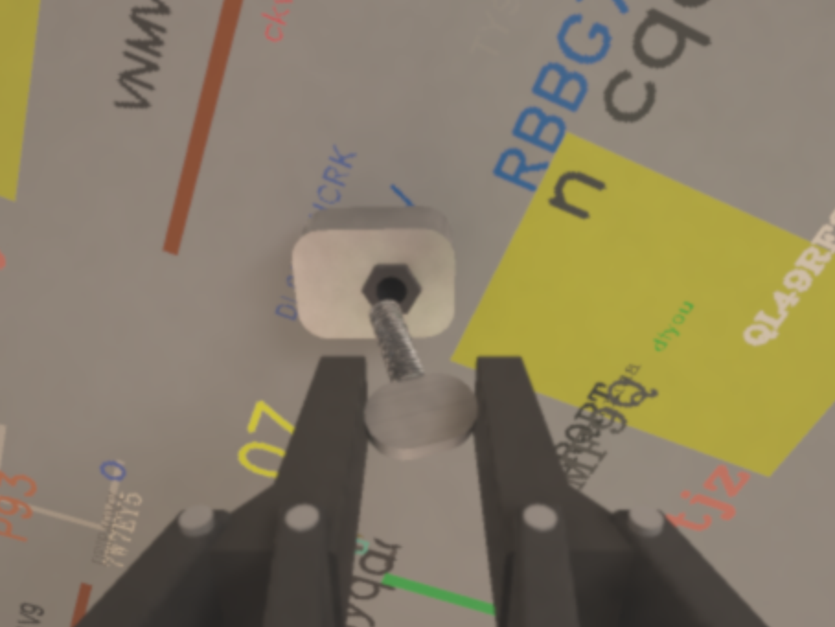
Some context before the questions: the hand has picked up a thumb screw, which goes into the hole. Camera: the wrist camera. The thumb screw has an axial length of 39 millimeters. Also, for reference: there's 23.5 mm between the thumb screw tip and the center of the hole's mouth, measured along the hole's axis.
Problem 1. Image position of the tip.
(383,311)
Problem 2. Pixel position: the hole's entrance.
(391,291)
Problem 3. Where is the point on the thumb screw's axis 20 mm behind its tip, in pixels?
(407,376)
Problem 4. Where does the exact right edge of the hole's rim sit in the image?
(407,293)
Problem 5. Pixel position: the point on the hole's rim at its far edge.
(389,305)
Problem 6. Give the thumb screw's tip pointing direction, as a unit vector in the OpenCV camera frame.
[-0.29, -0.74, 0.60]
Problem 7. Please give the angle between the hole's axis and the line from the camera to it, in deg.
24
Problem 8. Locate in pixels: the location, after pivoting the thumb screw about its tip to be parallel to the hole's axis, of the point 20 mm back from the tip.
(378,352)
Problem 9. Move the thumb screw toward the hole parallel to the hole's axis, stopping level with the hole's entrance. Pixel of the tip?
(388,273)
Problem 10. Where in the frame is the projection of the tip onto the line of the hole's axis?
(387,330)
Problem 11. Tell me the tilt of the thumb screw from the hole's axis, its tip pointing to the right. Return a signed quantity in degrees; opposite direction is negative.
-20
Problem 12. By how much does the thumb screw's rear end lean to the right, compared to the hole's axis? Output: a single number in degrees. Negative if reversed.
20
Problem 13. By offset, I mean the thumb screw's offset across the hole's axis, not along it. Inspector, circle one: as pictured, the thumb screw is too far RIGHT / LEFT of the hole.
Left
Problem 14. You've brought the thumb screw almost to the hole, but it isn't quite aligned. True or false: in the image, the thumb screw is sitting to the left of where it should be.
True
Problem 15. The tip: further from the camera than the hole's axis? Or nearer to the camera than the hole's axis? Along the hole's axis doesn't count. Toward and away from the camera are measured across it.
nearer
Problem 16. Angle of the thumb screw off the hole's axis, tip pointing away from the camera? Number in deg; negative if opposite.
-21
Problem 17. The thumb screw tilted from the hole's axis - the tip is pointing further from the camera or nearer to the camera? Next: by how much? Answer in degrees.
21° nearer
